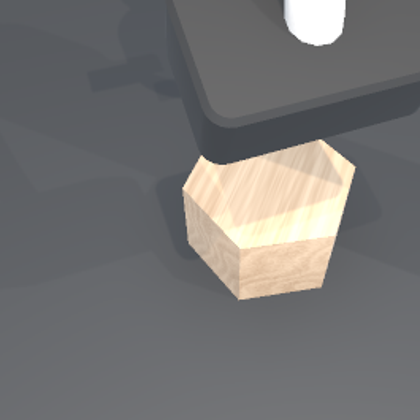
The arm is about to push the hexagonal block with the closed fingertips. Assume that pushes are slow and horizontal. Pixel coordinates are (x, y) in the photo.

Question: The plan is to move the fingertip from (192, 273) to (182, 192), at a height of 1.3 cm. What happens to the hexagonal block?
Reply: It slides, and turns clockwise by about 20° (seen from above).
